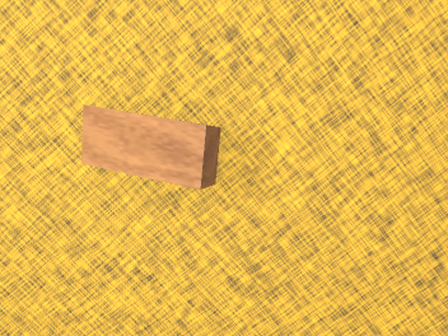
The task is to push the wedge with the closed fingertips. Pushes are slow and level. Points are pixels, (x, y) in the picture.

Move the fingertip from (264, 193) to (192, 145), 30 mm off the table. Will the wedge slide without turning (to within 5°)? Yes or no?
No

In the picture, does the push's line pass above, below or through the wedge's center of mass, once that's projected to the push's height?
Above it
